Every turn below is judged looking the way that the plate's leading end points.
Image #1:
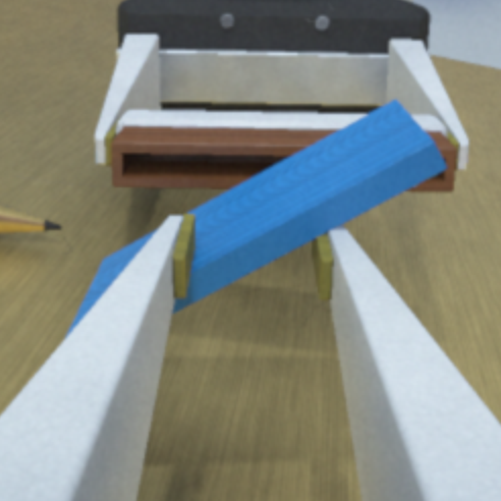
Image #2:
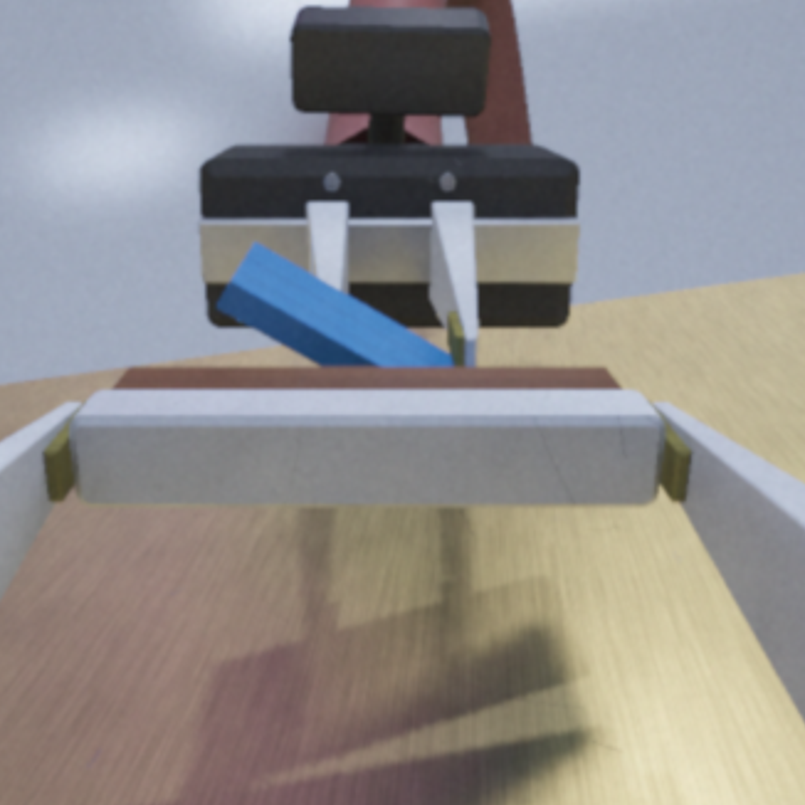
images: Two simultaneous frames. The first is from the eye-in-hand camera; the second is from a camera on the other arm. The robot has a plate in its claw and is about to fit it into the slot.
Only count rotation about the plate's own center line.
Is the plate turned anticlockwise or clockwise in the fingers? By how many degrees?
30.6° anticlockwise
